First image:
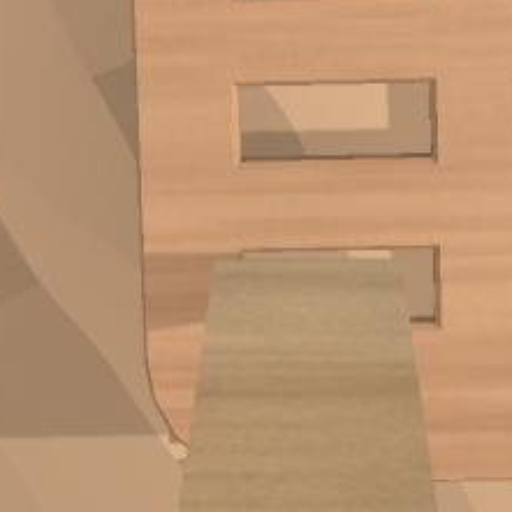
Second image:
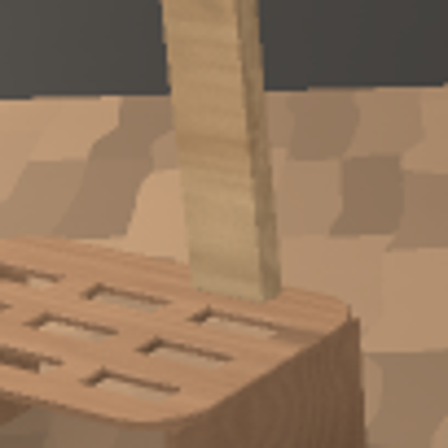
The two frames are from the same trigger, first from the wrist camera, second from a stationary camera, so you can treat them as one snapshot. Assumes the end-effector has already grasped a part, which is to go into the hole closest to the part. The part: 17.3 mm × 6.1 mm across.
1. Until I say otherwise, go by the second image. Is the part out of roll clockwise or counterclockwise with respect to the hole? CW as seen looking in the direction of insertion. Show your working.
Across its tip, its midline runs from (202, 284) to (273, 298)
Matched to the hole, that would run from (201, 284) to (273, 298)
So it's rolled about 2° clockwise
Answer: clockwise
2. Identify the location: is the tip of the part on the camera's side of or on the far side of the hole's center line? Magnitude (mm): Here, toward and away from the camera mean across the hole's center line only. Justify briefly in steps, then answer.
The second image: tip at (237, 291), hole at (237, 321)
The first image: tip at (307, 289), hole at (339, 289)
Let g be the gap along the axis, d the offset away from the second image's camera, and s the offset to the right in the second image
s ≈ 0.4 mm
In the second image it looks 5.7 mm out along the axis: 0.92 g + 0.39 d = 5.7
In the first image it looks -2.9 mm across the axis (right is positive): 0.64 d - 0.76 s = -2.9
Solving: g = 7.9 mm, d = -4.1 mm
Answer: camera's side, 4.1 mm
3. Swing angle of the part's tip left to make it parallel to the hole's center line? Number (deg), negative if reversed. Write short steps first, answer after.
Tip at (237, 291)
50 mm back along its center line: (212, 38)
If it were straight, that would be at (217, 38)
The difference has a component of 4.7 px left
At about 5.48 px/mm, that's 4.7 / 5.48 = 0.9 mm
Its tail end leans asin(0.9 / 50) = 1° that way, so its tip points right
Answer: +1
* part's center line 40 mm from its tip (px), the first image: (307, 480)
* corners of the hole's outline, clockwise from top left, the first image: (242, 254), (434, 250), (435, 324), (245, 328)
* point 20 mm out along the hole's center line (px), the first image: (338, 370)
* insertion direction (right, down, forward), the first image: [0.02, -0.10, 0.99]
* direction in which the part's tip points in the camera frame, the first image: [0.00, -0.10, 1.00]
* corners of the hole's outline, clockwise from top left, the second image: (188, 319), (210, 306), (287, 323), (265, 336)
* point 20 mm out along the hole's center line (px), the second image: (229, 225)
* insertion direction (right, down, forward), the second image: [0.07, 0.86, 0.50]
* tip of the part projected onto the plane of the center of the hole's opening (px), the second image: (240, 329)
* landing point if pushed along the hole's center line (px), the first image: (309, 261)
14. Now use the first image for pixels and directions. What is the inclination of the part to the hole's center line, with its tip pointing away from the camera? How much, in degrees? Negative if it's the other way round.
0
